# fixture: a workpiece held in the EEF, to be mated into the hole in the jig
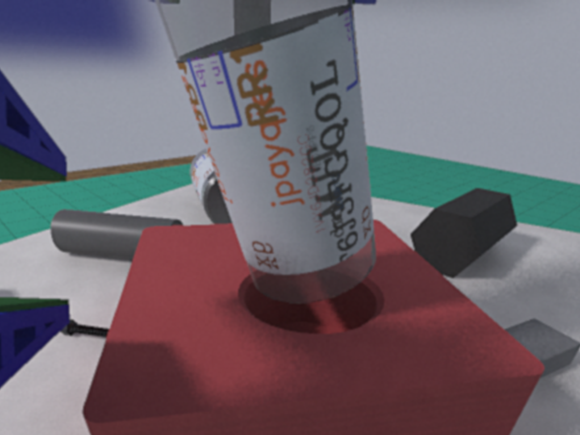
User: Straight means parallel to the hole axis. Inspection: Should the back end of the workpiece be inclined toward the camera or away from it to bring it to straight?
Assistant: The back end should be inclined 8.5° away from the camera.
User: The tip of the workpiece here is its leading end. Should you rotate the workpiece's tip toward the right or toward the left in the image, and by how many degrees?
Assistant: Toward the left, 14.3°
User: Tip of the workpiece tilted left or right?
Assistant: Right
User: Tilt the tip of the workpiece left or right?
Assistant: Left
